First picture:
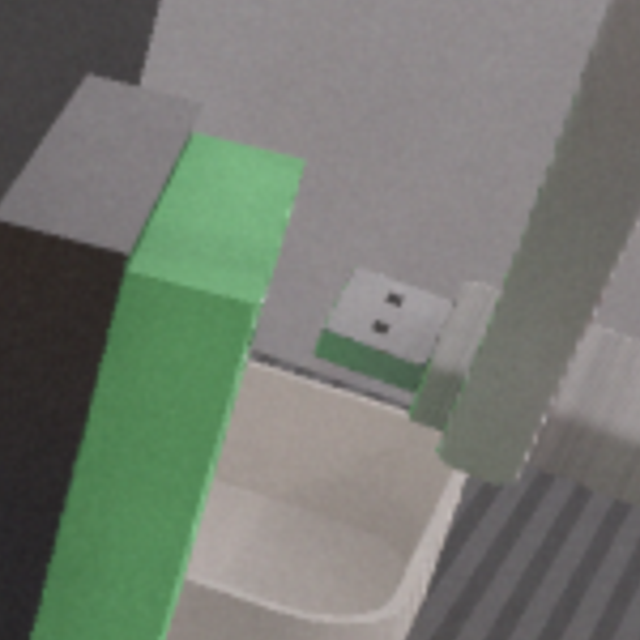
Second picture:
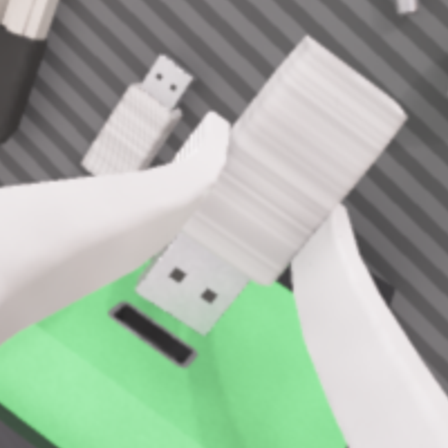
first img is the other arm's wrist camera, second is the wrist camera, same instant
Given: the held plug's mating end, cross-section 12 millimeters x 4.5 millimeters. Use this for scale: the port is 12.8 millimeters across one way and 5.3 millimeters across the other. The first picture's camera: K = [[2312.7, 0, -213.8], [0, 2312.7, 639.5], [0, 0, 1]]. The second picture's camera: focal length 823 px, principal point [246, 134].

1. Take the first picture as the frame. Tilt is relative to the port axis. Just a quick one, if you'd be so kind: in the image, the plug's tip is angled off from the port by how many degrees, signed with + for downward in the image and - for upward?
-6°

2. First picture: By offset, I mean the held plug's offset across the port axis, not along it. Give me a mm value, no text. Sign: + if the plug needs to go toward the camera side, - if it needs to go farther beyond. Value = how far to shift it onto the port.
-2.7

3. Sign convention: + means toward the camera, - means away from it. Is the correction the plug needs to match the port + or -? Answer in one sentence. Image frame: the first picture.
The correction is -.

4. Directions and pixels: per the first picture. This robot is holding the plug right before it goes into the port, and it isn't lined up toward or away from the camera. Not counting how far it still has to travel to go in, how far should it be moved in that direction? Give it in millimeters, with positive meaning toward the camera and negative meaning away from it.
-2.7 mm

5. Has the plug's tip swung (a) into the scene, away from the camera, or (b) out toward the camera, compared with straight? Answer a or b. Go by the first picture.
a

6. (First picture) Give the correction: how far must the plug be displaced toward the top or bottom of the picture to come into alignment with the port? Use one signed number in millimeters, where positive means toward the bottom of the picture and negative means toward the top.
+4.2 mm
